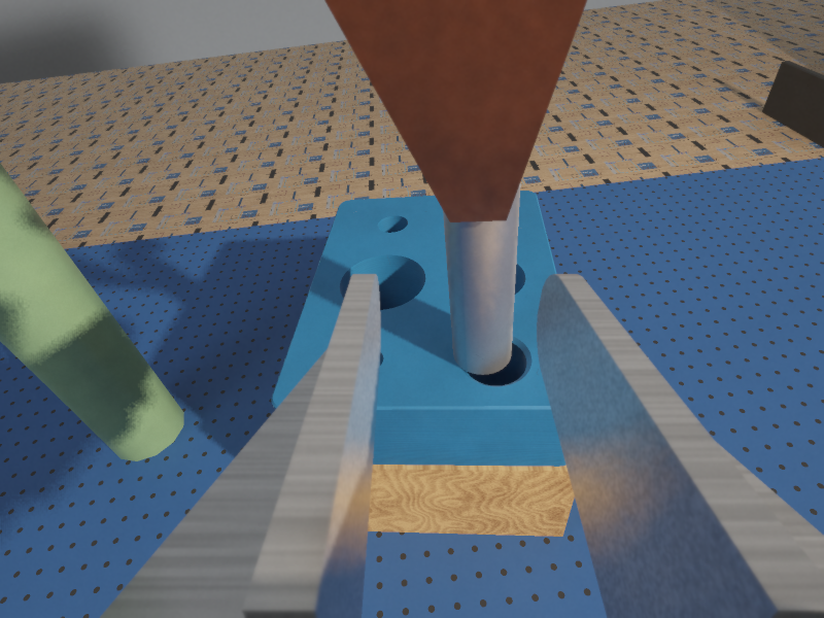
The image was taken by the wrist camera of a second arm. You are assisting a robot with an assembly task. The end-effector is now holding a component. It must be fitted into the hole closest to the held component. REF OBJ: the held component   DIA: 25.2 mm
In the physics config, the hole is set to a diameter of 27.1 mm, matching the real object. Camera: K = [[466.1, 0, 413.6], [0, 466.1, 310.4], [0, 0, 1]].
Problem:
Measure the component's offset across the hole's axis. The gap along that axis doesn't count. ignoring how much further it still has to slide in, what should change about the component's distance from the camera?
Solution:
make it closer
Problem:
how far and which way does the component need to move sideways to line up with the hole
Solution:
5.5 mm right
